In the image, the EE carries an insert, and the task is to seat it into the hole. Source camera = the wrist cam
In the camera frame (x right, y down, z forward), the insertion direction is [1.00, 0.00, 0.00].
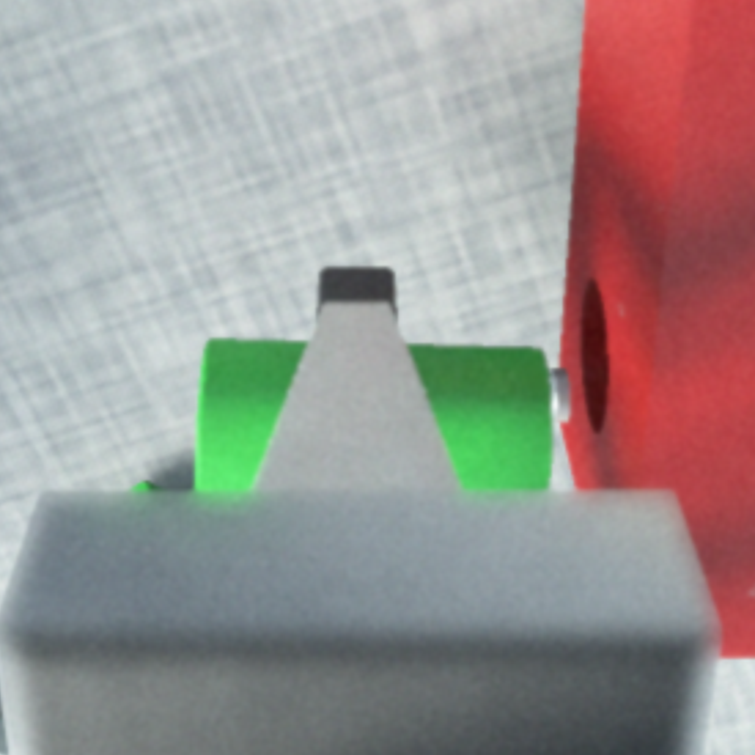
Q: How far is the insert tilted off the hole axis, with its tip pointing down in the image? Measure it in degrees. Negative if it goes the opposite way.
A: 1
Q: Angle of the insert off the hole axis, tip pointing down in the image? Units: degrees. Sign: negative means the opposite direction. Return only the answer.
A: 1
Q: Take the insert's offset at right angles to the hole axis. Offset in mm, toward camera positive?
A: 2.4 mm
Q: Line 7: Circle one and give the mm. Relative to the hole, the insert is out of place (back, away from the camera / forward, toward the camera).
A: Forward, toward the camera, 2.4 mm
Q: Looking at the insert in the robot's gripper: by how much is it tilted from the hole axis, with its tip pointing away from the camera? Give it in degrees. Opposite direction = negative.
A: 2
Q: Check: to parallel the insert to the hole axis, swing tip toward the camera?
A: Yes
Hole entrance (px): (593,355)
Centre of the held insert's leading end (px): (539,426)
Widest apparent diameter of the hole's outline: 156 px
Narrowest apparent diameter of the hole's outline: 28 px
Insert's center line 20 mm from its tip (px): (326,420)
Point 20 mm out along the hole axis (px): (387,355)
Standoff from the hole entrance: 0.58 cm
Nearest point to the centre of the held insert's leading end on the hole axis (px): (533,355)
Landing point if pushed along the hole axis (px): (601,426)
